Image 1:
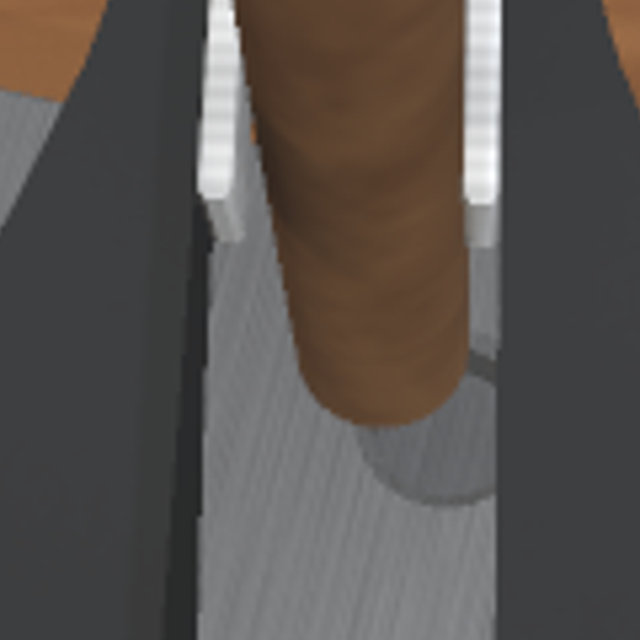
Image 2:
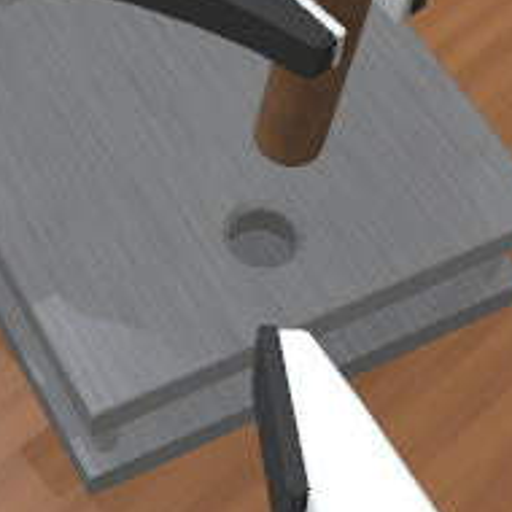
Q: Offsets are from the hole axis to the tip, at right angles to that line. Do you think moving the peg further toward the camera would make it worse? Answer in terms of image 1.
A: Yes
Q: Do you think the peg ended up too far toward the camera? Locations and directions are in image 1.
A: Yes
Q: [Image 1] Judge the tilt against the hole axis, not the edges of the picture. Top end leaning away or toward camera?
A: away
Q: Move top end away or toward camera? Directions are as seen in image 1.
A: toward
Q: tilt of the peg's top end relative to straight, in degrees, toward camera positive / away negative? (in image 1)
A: -4°
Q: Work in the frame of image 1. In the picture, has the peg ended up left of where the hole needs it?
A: Yes
